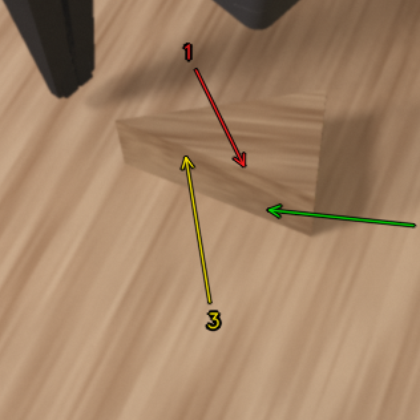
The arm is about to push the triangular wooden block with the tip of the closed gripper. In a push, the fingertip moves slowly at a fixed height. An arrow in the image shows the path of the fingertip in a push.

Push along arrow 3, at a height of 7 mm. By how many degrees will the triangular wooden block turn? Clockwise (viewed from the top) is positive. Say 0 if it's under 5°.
32
